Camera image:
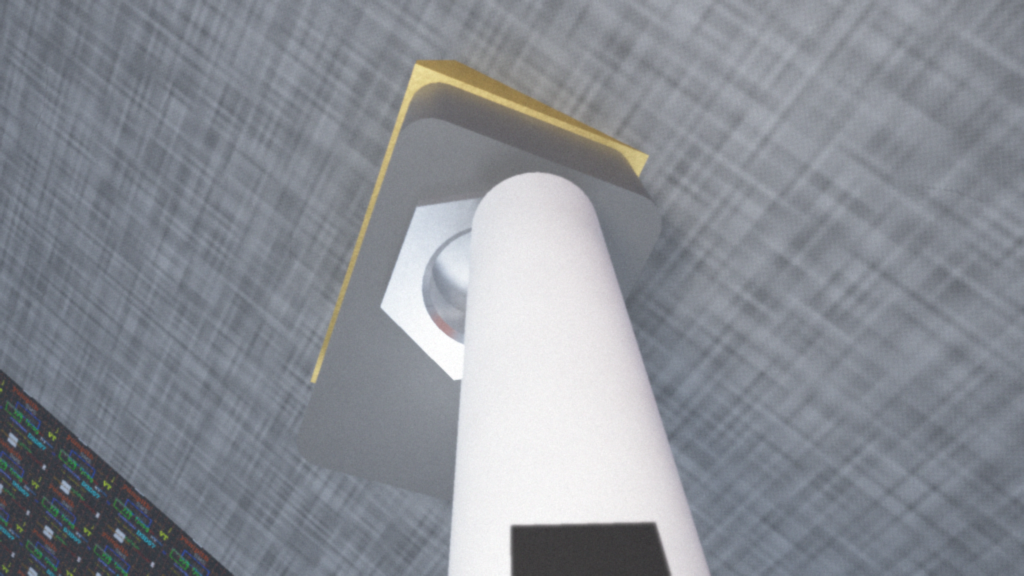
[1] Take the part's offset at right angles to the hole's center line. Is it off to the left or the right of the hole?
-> right
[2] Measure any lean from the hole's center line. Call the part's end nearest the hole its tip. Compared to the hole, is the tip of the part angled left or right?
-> Right.
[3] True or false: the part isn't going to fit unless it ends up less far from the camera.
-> False
